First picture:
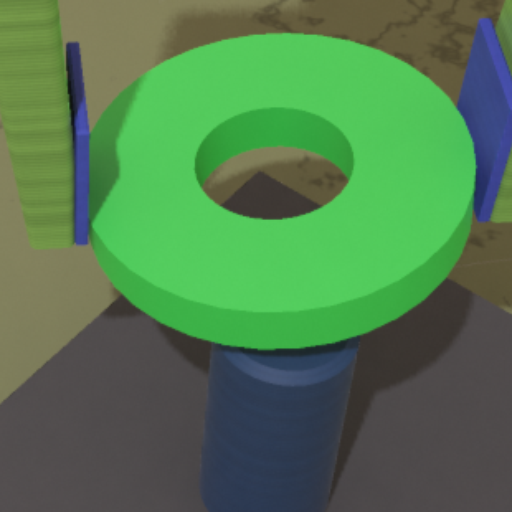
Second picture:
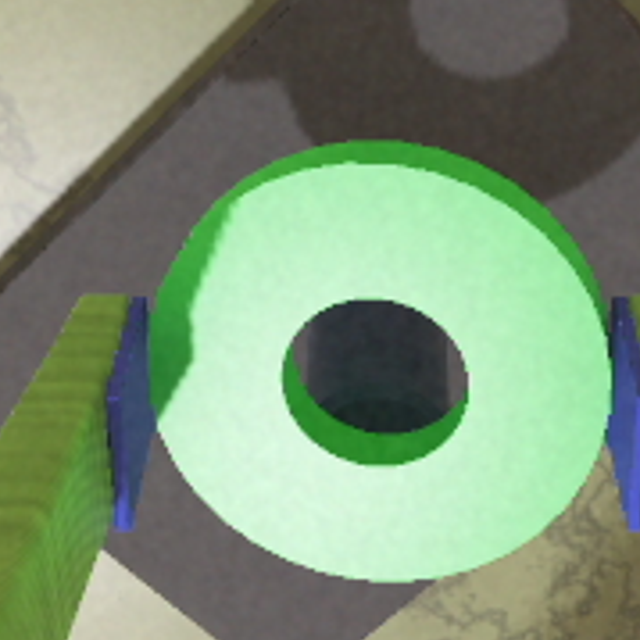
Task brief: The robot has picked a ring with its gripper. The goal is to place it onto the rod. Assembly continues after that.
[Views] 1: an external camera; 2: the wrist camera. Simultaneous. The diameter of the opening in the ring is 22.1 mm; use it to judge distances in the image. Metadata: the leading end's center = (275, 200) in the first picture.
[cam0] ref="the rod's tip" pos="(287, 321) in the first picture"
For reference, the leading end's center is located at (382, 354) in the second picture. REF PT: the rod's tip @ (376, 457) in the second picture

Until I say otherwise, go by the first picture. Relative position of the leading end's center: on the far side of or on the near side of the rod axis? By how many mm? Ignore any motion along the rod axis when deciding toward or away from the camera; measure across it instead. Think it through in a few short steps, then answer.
The first picture: leading end at (275, 200), rod at (287, 321)
The second picture: leading end at (382, 354), rod at (376, 457)
Let g be the gap along the axis, d the offset away from the first picture's camera, and s the offset to the right in the first picture
s ≈ -3.9 mm
In the first picture it looks 16.8 mm out along the axis: 0.64 g + 0.77 d + 0.01 s = 16.8
In the second picture it looks -12.4 mm out along the axis: 0.51 g - 0.83 d + 0.22 s = -12.4
Solving: g = 5.5 mm, d = 17.3 mm
=> 17.3 mm to the far side
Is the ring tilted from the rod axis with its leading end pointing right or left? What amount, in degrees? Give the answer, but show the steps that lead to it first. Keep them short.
Leading end at (275, 200)
10 mm back along its center line: (273, 151)
If it were straight, that would be at (281, 151)
The difference has a component of 8.7 px left
At about 7.29 px/mm, that's 8.7 / 7.29 = 1.2 mm
Its back end leans asin(1.2 / 10) = 7° that way, so its leading end points right
=> 7° right
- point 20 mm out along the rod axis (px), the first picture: (301, 222)
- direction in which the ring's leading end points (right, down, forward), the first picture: [0.15, 0.69, 0.71]
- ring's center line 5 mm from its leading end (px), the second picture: (377, 373)
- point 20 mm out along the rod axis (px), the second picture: (376, 544)
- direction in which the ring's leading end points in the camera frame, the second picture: [0.12, -0.42, 0.90]
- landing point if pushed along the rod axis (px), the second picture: (382, 333)
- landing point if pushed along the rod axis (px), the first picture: (272, 227)
